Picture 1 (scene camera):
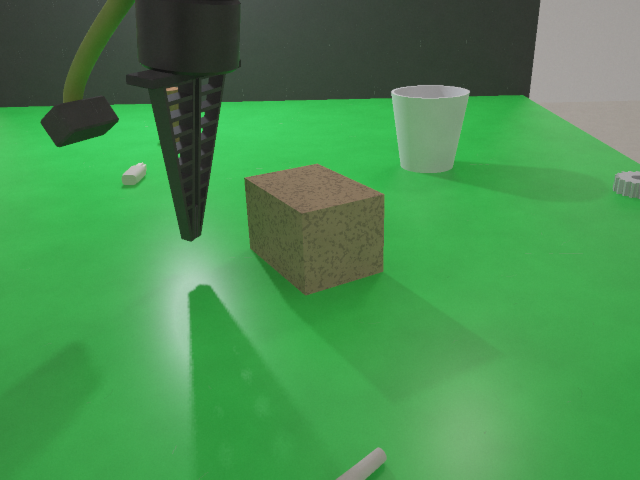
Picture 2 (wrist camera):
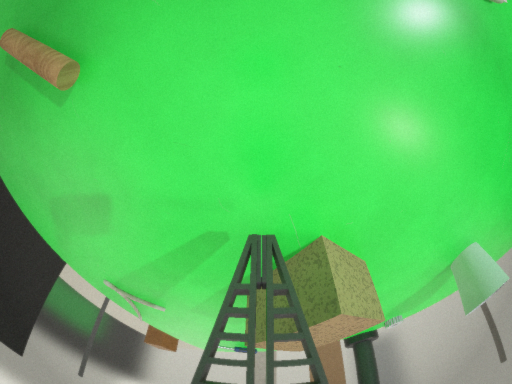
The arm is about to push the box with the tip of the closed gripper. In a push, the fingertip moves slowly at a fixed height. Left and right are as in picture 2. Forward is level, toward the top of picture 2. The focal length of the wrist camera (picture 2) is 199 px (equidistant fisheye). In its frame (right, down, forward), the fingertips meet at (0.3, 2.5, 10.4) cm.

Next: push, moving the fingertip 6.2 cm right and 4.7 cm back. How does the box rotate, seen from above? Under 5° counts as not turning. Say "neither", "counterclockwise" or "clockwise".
clockwise

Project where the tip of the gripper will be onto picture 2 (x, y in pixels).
(343, 278)

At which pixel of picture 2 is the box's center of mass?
(310, 306)
